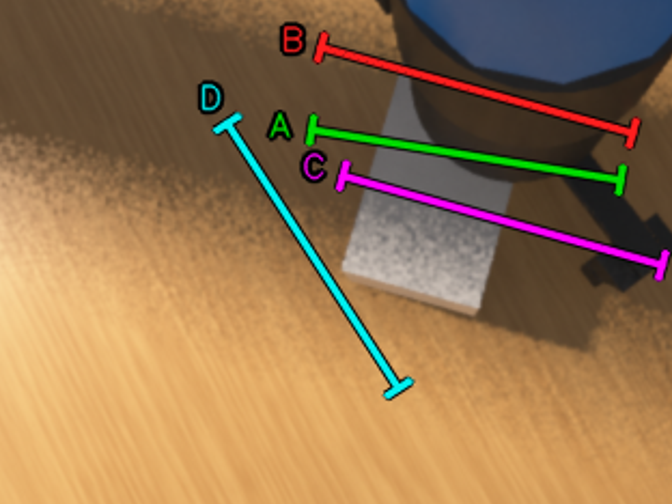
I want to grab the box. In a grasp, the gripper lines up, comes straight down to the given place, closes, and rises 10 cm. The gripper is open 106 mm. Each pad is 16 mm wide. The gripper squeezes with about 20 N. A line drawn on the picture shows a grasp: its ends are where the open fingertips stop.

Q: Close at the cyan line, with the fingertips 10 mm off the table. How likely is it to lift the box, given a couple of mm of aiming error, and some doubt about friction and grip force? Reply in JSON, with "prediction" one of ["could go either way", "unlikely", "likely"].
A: {"prediction": "unlikely"}
